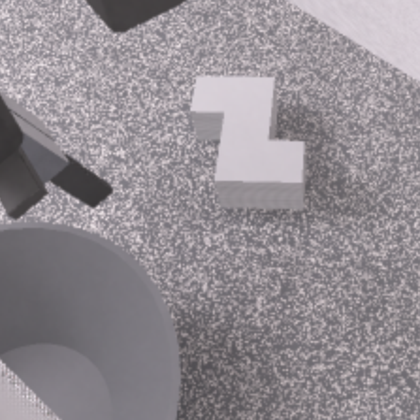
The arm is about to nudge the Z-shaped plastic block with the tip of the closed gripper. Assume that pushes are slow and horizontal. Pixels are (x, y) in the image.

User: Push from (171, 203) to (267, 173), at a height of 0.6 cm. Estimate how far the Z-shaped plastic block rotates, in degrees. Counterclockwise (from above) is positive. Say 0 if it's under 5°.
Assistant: 36
